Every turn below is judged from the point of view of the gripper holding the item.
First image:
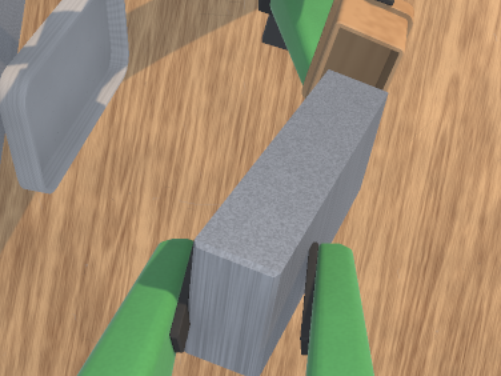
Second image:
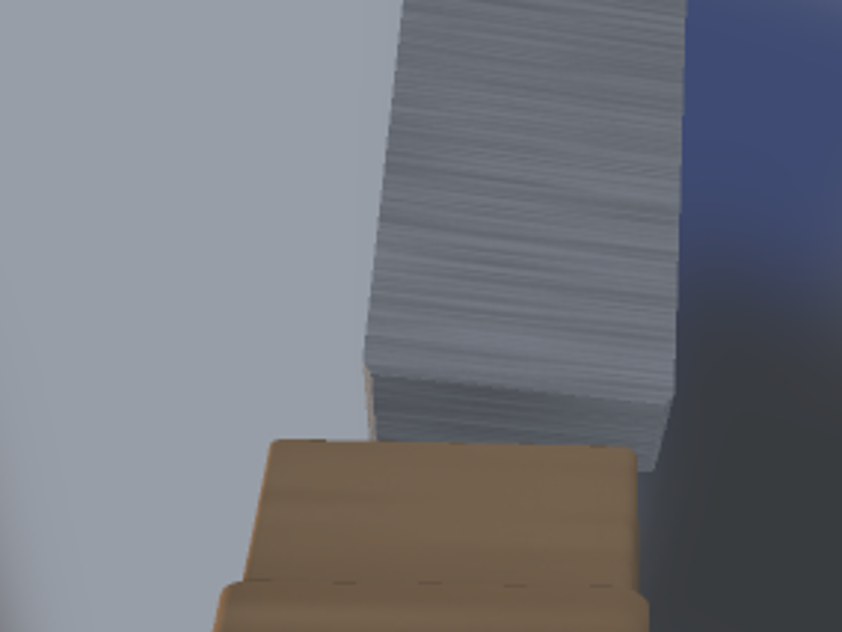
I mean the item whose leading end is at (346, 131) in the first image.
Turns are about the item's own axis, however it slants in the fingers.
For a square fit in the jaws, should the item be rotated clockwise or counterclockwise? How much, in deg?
12.5° counterclockwise
